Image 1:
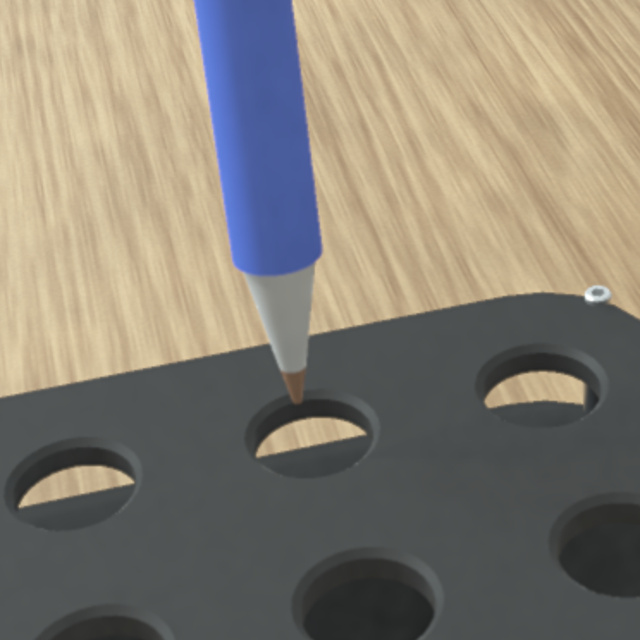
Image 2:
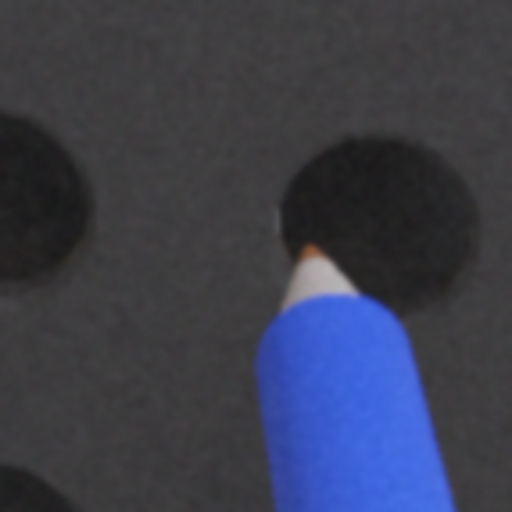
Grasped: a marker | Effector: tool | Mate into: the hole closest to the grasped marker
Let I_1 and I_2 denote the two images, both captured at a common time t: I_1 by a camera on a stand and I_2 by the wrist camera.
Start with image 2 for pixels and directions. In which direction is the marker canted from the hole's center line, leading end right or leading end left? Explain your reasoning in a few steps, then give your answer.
Leading end at (310, 252)
30 mm back along its center line: (341, 403)
If it were straight, that would be at (293, 400)
The difference has a component of 47.9 px right
At about 13.24 px/mm, that's 47.9 / 13.24 = 3.6 mm
Its back end leans asin(3.6 / 30) = 7° that way, so its leading end points left
Answer: Left

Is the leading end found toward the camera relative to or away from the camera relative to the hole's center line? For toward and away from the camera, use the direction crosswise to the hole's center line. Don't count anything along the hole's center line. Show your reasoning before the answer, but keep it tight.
Image 2: leading end at (310, 252), hole at (372, 236)
Image 1: leading end at (297, 401), hole at (312, 432)
Let g be the gap along the axis, d the offset away from image 2's camera, and s the offset to the right in image 2
s ≈ -5.4 mm
In image 2 it looks 1.7 mm out along the axis: 0.36 g + 0.93 d + 0.03 s = 1.7
In image 1 it looks 4.5 mm out along the axis: 0.76 g + 0.07 d + 0.64 s = 4.5
Solving: g = 10.7 mm, d = -2.1 mm
Answer: Toward
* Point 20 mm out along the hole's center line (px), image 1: (299, 321)
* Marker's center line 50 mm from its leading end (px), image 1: (252, 65)
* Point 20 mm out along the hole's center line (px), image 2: (368, 324)
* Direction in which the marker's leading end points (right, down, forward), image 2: [-0.11, -0.54, 0.84]
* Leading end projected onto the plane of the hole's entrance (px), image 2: (314, 208)
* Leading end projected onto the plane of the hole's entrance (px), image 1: (304, 459)
